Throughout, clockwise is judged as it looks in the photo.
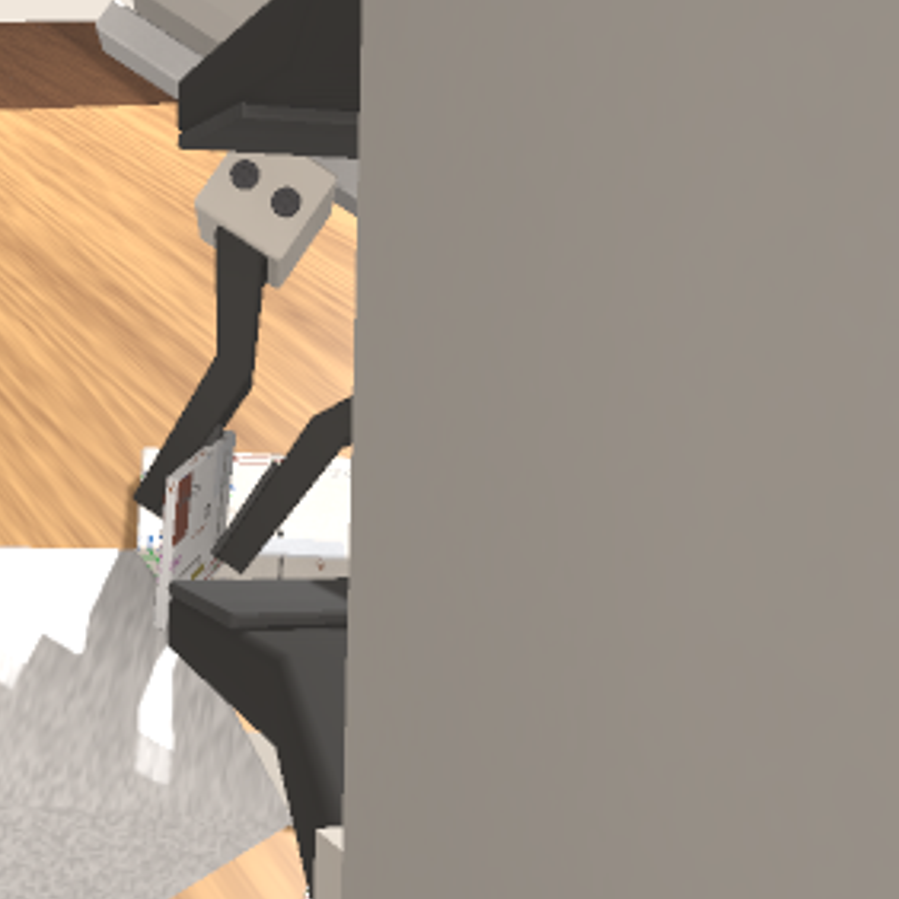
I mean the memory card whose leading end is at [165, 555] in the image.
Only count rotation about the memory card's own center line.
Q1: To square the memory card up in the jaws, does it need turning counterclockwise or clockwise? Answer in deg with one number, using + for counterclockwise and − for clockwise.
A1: -26
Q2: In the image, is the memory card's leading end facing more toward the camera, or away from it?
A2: Toward
